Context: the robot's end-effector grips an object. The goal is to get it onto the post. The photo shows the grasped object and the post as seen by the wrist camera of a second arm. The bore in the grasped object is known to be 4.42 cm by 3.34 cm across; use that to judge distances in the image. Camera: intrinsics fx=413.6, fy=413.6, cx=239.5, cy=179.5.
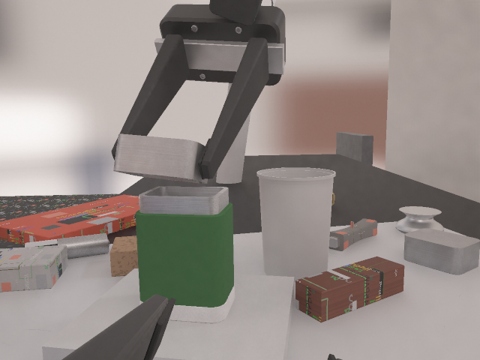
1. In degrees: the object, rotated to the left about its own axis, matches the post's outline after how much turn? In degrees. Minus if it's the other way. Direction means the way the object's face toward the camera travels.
-3
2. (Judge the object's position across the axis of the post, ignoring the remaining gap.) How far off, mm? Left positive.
12.8 mm
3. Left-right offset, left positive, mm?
12.8 mm
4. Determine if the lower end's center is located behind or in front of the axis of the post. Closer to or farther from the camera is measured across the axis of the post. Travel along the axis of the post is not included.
behind
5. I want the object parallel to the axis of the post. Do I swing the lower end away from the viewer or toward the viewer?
away
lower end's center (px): [161, 177]
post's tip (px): [185, 191]
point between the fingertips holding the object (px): [160, 166]
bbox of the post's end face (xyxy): [135, 185, 230, 197]
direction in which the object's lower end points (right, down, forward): [-0.12, 0.99, -0.06]
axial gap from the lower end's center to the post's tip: 0.59 cm
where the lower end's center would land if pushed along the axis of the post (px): [162, 187]
